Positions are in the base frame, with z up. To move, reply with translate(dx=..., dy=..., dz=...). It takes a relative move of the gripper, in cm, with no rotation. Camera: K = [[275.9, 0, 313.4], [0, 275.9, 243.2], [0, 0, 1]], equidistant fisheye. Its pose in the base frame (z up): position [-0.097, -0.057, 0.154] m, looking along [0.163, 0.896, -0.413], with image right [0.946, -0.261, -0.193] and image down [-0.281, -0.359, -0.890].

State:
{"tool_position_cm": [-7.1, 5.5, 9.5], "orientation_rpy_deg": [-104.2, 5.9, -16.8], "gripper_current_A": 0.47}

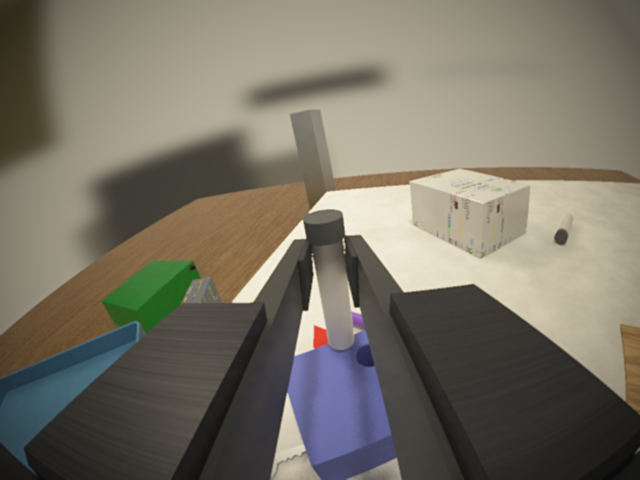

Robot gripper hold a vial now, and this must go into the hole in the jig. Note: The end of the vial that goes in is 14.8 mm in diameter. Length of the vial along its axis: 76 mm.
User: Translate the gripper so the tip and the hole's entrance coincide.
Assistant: translate(dx=1.1, dy=-1.6, dz=-0.1)
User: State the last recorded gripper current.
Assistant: 0.47 A
